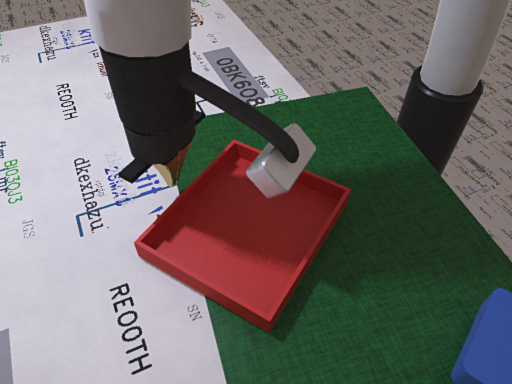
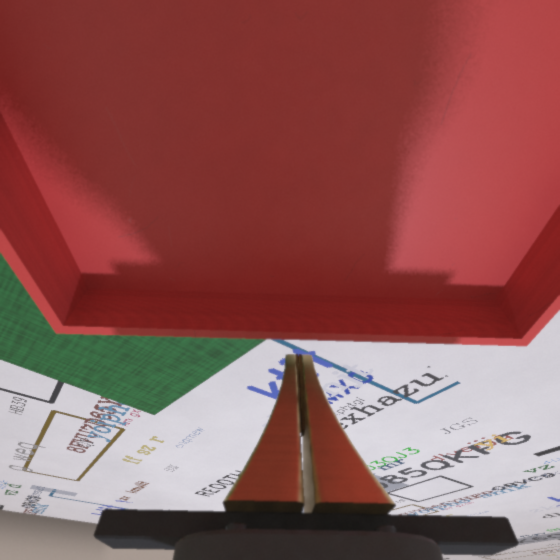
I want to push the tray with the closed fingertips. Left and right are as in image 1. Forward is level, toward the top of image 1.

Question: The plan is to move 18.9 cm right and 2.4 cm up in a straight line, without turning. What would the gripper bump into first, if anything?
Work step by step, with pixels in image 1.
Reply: Path of the gripper's tip: [173, 183] to [363, 169]
Height above the table: 1.5 cm to 3.9 cm
After 1.8 cm, a finger hits the tray at [194, 180].
Answer: The tray
